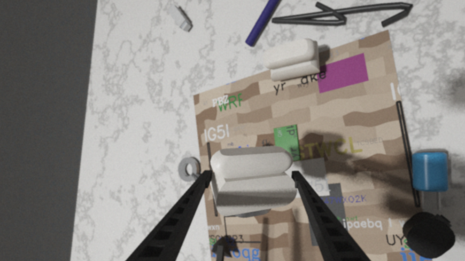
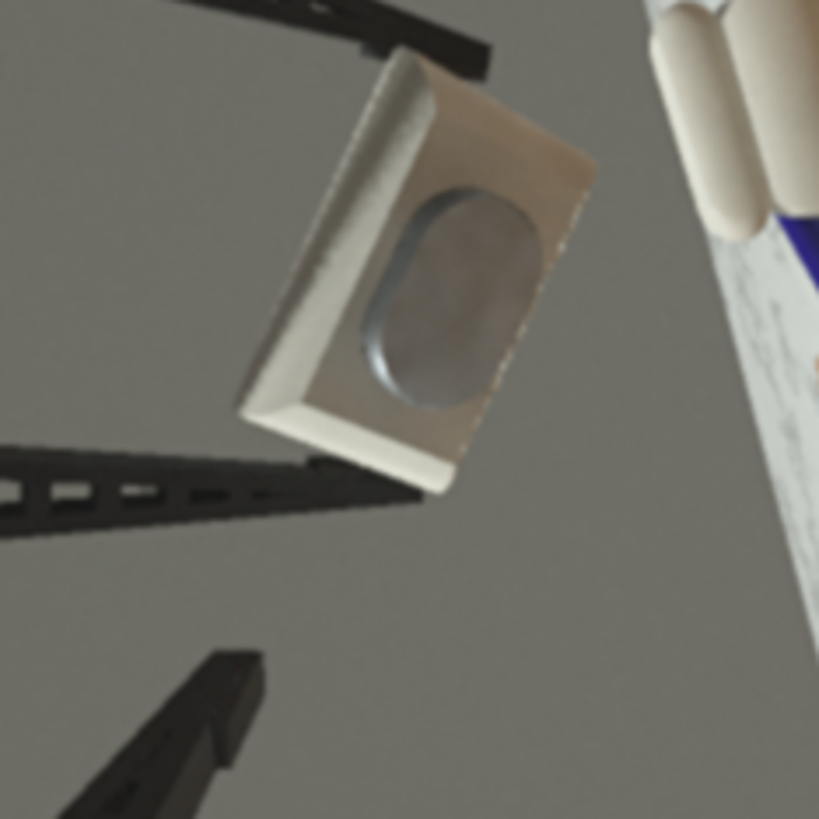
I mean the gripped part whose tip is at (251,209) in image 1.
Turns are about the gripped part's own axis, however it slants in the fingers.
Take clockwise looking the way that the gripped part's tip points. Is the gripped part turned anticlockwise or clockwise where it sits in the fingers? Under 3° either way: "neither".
anticlockwise
